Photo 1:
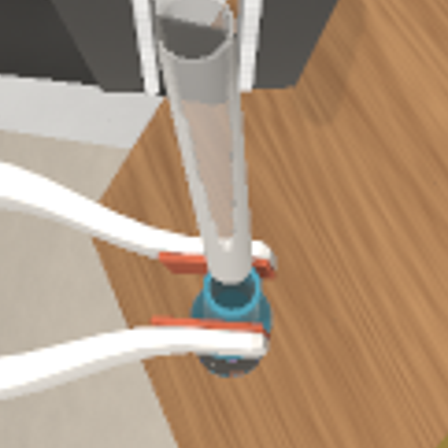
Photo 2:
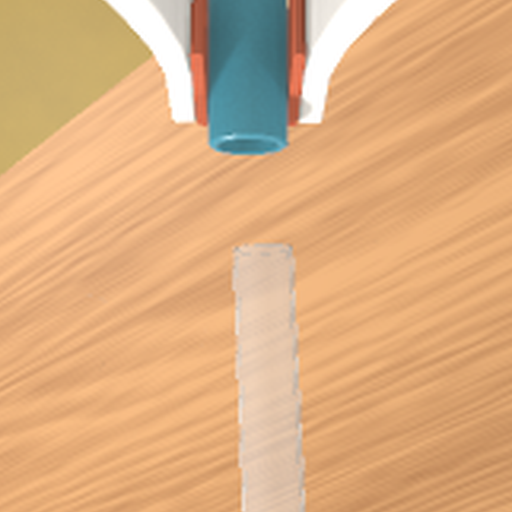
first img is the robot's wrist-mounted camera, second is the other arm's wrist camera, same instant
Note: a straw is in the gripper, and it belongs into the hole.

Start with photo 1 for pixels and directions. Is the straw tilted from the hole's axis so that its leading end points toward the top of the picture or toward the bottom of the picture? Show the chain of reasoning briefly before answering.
Leading end at x=230, y=261
50 mm back along its center line: x=218, y=185
If it were straight, that would be at x=231, y=197
The difference has a component of 12.4 px toward the top of the picture
At about 6.18 px/mm, that's 12.4 / 6.18 = 2.0 mm
Its rear end leans asin(2.0 / 50) = 2° that way, so its leading end points toward the bottom of the picture
Answer: down
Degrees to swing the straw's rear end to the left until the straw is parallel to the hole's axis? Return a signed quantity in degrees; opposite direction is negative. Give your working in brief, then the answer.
Leading end at x=230, y=261
50 mm back along its center line: x=218, y=185
If it were straight, that would be at x=231, y=197
The difference has a component of 13.4 px to the left
At about 6.4 px/mm, that's 13.4 / 6.4 = 2.1 mm
Its rear end leans asin(2.1 / 50) = 2° that way, so its leading end points to the right
Answer: -2
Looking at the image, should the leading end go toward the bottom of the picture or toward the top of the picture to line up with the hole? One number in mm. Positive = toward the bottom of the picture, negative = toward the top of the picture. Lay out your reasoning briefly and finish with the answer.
Leading end at x=230, y=261, hole at x=232, y=287
Gap along the axis ≈ 16.1 mm
Pushed straight in, it lands at x=229, y=276
Its miss has a component of 10.5 px toward the top of the picture
Scale that way ≈ 4.66 px/mm
Offset = 10.5 / 4.66 = 2.3 mm
Answer: 2.3
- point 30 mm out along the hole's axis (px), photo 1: x=233, y=258
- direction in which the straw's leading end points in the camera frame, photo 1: [0.04, 0.24, 0.97]
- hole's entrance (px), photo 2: x=248, y=146
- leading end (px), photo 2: x=262, y=249
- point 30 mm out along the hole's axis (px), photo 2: x=248, y=341
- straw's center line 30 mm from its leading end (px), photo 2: x=271, y=451
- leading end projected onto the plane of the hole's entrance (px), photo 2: x=262, y=145
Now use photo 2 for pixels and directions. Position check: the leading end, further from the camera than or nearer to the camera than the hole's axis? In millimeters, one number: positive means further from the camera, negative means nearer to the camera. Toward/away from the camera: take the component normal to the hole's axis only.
-0.8
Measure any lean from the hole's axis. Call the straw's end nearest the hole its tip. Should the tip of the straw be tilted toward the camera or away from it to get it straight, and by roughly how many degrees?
Toward the camera, 3°
